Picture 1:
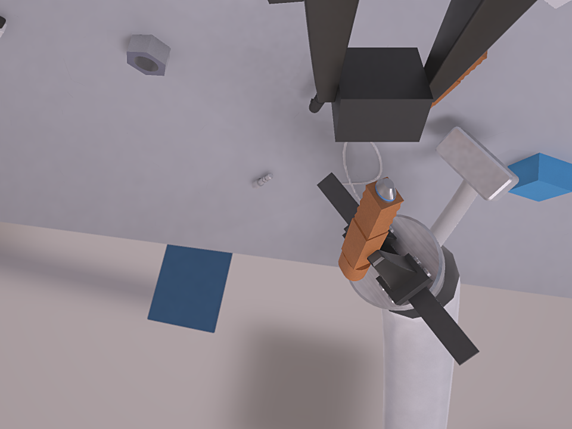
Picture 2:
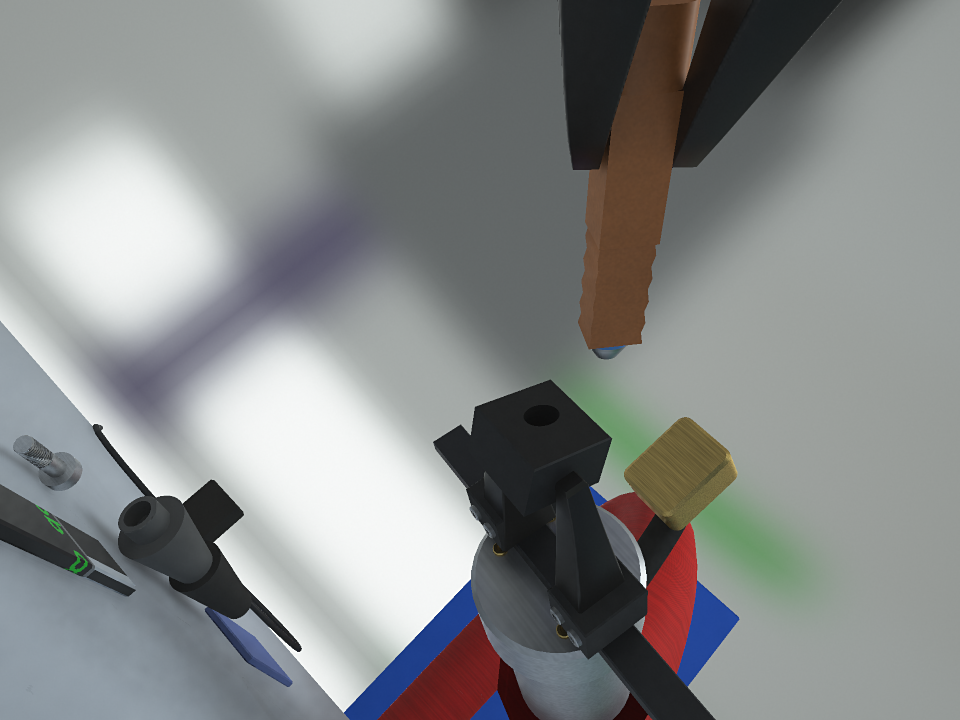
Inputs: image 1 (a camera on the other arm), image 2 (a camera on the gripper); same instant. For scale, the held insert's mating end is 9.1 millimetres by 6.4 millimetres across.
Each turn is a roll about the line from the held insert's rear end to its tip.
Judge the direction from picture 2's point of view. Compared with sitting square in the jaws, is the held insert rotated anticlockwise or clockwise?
anticlockwise

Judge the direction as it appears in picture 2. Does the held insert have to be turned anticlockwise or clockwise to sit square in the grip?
clockwise
